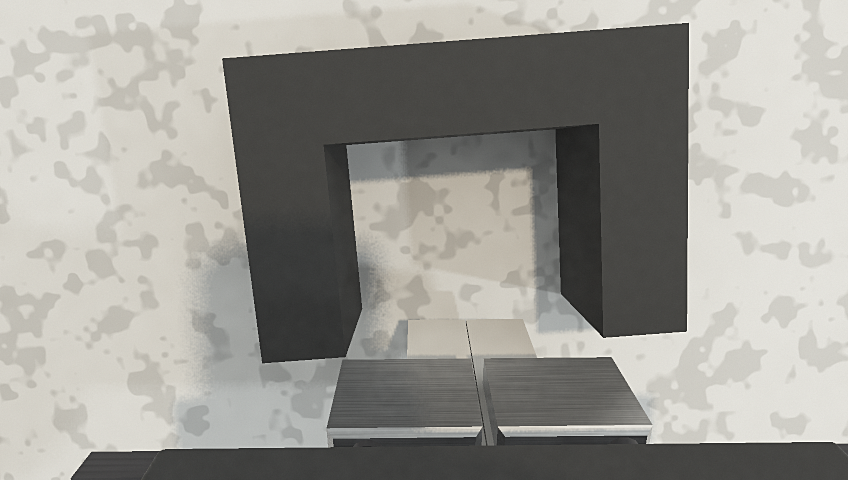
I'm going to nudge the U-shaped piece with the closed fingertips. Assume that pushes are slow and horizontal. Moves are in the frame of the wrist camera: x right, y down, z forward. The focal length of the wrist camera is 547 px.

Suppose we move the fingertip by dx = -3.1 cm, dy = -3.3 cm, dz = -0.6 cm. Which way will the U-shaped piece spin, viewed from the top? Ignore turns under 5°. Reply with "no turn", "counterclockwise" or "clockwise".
clockwise

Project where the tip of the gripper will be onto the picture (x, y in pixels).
[322, 190]
